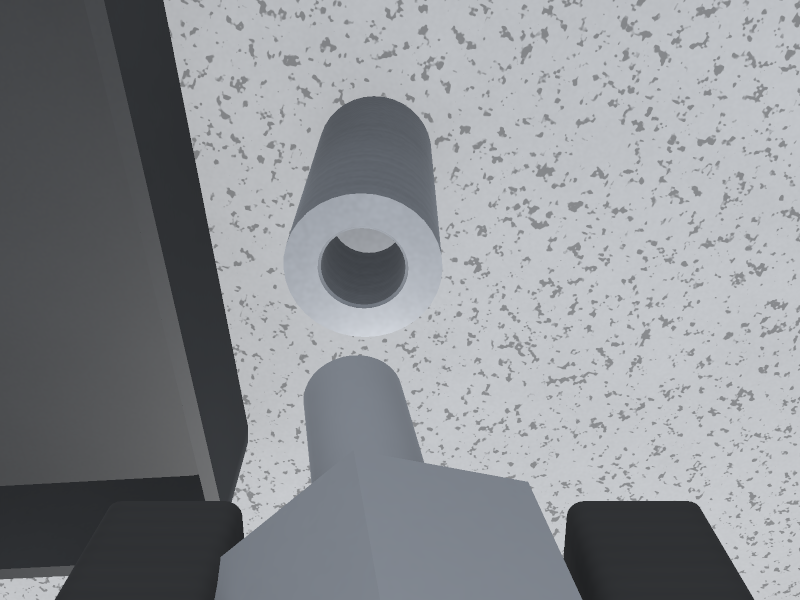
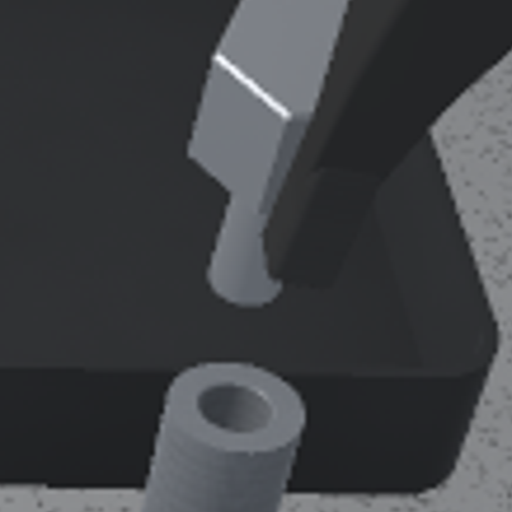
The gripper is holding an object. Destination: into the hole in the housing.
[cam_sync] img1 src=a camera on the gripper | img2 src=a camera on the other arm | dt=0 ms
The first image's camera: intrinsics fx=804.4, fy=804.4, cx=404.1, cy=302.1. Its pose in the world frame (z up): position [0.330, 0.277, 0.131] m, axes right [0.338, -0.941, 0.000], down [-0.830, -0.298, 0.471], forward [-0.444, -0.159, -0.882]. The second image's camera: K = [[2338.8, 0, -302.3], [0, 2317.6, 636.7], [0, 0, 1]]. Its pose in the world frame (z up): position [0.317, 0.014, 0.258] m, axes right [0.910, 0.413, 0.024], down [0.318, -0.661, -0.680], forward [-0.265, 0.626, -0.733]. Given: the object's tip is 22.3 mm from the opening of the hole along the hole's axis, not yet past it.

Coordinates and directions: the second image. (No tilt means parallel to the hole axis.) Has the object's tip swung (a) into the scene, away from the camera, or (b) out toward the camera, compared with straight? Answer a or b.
a
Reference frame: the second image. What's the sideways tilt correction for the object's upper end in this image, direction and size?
Left, 3°
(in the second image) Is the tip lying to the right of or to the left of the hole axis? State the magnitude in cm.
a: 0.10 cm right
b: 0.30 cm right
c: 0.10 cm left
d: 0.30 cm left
d
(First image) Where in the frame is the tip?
(353, 397)
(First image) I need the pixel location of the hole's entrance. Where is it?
(363, 268)
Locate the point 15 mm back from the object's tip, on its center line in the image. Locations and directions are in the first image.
(373, 502)
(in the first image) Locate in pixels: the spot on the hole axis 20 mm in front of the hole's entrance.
(353, 357)
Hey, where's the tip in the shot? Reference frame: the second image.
(245, 278)
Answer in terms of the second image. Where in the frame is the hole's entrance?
(236, 406)
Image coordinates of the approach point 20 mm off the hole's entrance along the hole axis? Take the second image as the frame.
(265, 293)
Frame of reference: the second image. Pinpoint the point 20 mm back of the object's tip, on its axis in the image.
(280, 169)
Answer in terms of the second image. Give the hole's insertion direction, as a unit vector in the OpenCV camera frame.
[-0.02, 0.68, 0.73]
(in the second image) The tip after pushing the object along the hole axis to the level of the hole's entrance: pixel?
(213, 405)
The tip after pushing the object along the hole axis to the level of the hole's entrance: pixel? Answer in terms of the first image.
(363, 291)
